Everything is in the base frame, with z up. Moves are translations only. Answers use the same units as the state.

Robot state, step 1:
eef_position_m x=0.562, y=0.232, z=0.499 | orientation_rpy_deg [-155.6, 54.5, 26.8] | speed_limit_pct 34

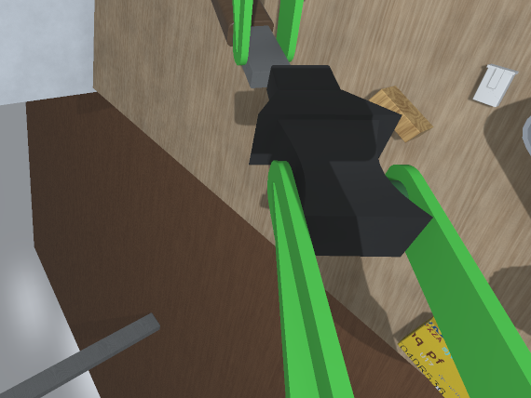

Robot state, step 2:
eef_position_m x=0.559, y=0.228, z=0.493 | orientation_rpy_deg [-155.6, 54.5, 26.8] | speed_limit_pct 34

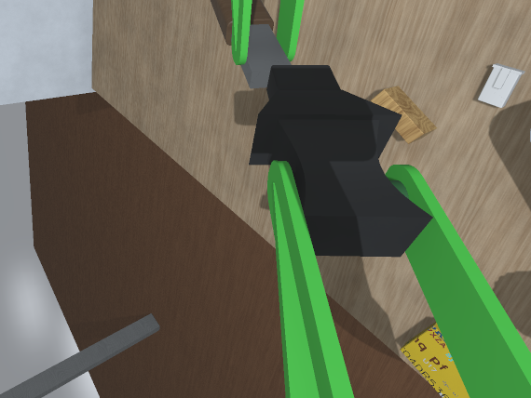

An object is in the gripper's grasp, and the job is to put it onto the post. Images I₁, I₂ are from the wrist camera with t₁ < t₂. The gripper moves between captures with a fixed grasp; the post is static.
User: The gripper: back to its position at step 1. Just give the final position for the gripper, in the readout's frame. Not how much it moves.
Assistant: x=0.562, y=0.232, z=0.499

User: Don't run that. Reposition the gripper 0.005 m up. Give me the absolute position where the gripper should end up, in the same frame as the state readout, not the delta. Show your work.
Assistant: Now at x=0.559, y=0.228, z=0.493
Move by x=0.000, y=0.000, z=0.005
x: 0.559 + 0.000 = 0.559
y: 0.228 + 0.000 = 0.228
z: 0.493 + 0.005 = 0.498
=> x=0.559, y=0.228, z=0.498

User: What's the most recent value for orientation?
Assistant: [-155.6, 54.5, 26.8]
